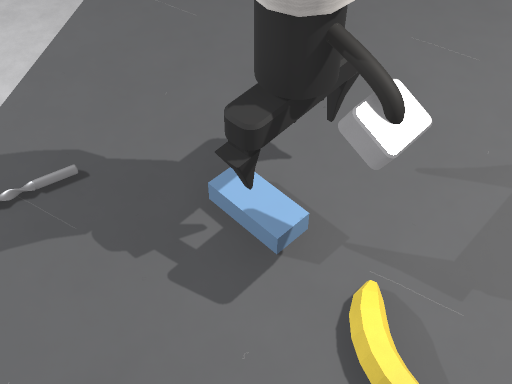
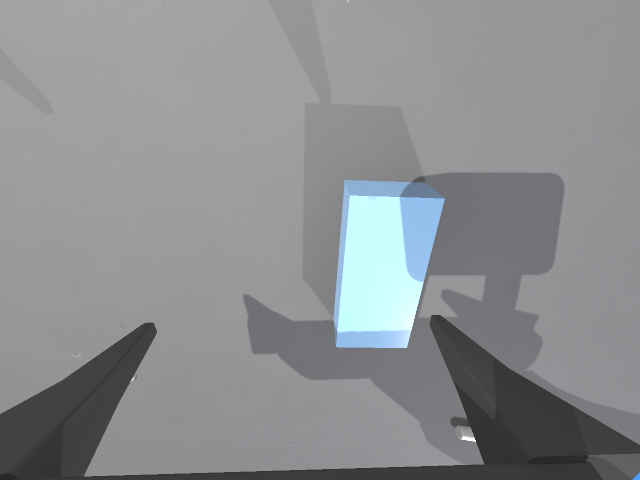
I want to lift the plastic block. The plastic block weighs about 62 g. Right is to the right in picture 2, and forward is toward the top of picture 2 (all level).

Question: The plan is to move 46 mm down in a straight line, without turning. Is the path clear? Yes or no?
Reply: No
